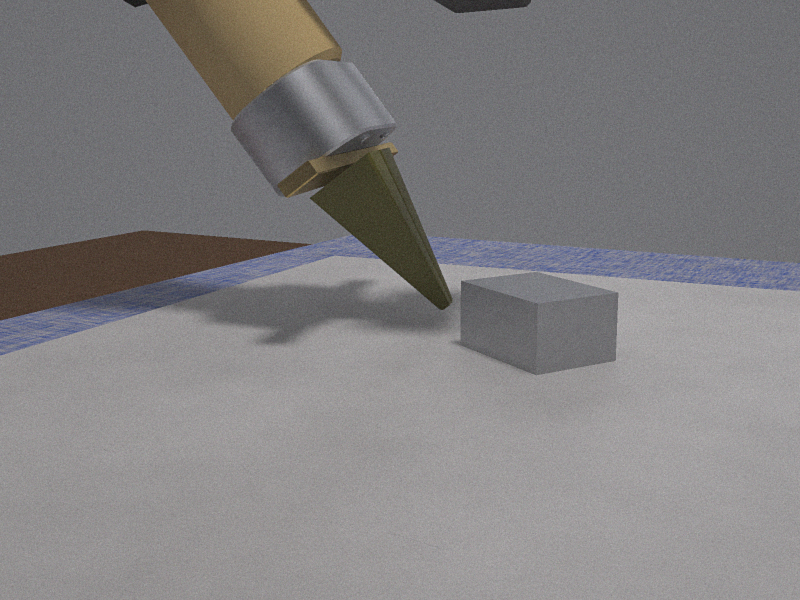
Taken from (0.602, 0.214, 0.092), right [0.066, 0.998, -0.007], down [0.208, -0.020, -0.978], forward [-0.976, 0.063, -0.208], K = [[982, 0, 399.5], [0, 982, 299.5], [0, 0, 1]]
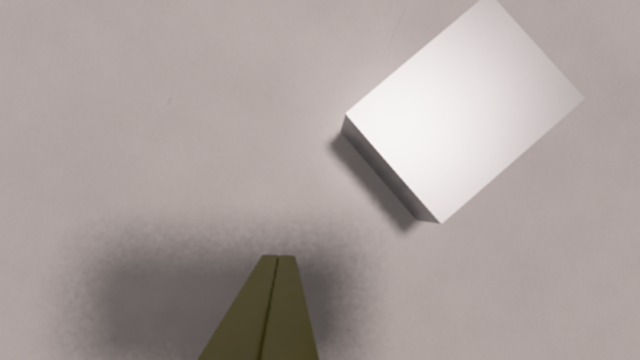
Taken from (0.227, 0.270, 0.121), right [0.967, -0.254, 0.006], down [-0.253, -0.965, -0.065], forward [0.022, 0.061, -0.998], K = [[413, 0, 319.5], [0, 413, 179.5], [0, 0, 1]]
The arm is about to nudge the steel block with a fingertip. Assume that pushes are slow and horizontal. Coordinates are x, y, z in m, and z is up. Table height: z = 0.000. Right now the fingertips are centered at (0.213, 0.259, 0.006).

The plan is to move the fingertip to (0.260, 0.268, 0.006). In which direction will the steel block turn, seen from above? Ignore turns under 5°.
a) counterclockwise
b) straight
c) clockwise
a
